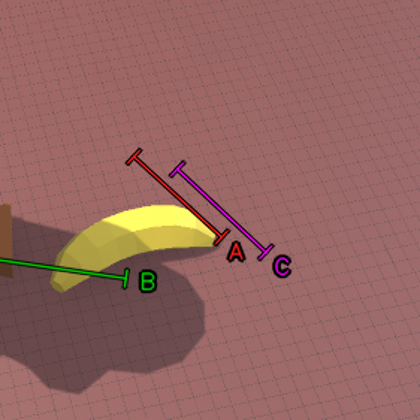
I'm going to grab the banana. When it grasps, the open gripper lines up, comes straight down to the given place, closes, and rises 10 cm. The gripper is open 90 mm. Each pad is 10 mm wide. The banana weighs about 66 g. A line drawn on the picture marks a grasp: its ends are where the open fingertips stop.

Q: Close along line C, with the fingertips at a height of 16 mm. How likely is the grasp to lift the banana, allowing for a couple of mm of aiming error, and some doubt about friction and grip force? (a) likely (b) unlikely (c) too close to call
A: b
